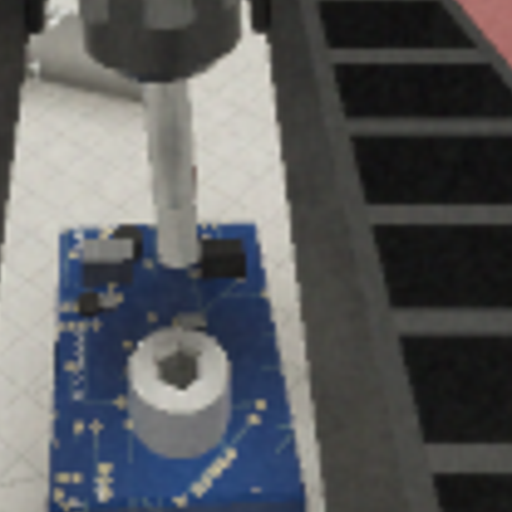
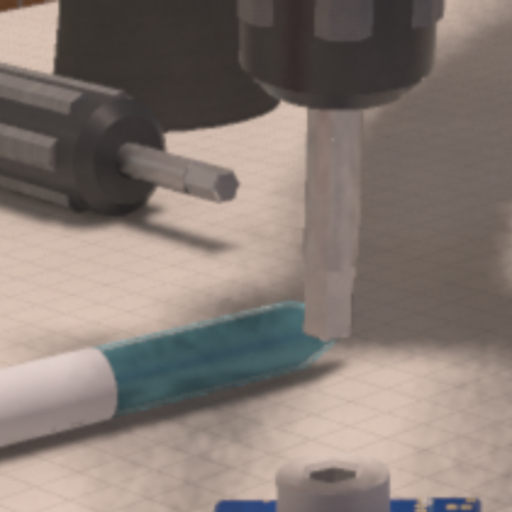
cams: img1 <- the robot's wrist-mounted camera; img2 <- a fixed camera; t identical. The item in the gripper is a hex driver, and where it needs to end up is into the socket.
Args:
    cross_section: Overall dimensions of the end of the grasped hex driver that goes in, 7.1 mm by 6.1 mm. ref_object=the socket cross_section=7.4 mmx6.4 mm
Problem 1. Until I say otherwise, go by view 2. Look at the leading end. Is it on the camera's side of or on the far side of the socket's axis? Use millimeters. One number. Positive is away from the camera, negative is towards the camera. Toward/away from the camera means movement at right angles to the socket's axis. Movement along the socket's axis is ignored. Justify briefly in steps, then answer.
View 2: leading end at [328, 331], socket at [332, 471]
View 1: leading end at [179, 256], socket at [179, 366]
Let g be the gap along the axis, d the offset away from view 2's camera, and s the offset to the right in view 2
s ≈ -0.1 mm
In view 2 it looks 18.5 mm out along the axis: 0.94 g + 0.35 d = 18.5
In view 1 it looks 14.5 mm out along the axis: 0.68 g - 0.72 d - 0.09 s = 14.5
Solving: g = 20.1 mm, d = -1.1 mm
Final answer: -1.1
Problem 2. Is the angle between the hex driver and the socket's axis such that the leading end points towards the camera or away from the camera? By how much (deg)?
8 degrees away
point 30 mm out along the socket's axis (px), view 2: [327, 255]
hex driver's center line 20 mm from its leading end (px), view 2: [332, 186]
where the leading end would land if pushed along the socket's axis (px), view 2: [331, 473]
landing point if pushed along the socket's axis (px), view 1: [179, 360]
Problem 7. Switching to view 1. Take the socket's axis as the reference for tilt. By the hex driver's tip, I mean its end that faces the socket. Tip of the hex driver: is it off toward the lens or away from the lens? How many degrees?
Toward the lens, 8°
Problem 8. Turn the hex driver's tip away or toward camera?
away
